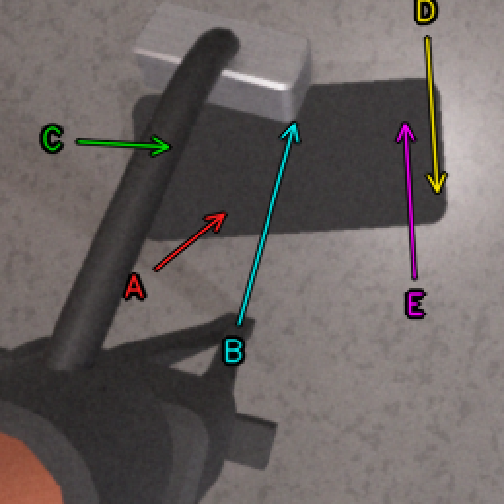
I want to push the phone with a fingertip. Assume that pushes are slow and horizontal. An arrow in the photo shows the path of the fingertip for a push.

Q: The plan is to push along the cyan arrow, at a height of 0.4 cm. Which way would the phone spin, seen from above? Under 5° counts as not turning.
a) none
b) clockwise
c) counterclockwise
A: b
